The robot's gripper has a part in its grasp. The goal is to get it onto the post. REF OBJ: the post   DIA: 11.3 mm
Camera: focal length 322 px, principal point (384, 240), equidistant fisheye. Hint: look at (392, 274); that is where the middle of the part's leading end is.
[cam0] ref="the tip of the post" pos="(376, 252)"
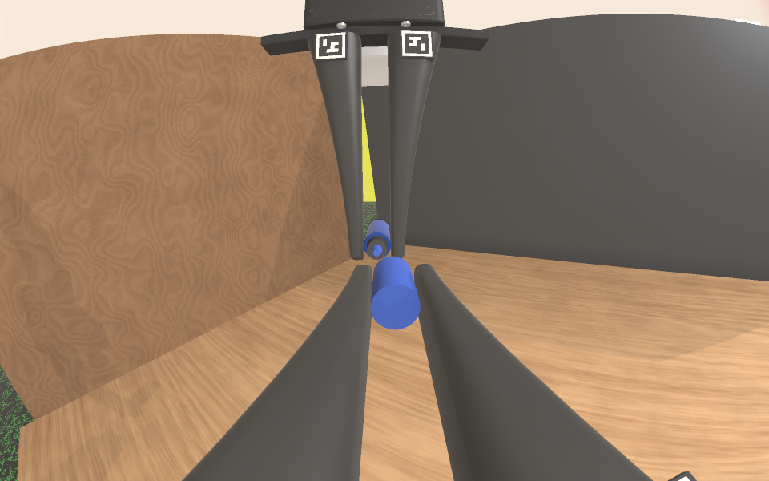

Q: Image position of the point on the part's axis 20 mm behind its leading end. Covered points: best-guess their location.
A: (394, 292)

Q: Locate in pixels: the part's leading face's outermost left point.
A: (373, 274)

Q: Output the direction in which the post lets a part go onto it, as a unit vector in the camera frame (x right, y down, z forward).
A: [0.00, -0.21, 0.98]

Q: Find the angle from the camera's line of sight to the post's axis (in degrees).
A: 14

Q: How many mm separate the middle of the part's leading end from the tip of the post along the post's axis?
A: Unclear from nearly end-on: probably 10 to 27 mm. A look from the side would help.

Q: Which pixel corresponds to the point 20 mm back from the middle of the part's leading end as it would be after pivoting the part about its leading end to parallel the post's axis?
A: (393, 291)

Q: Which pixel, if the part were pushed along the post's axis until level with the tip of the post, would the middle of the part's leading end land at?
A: (391, 258)

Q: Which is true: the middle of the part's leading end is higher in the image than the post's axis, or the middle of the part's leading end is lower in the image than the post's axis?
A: lower
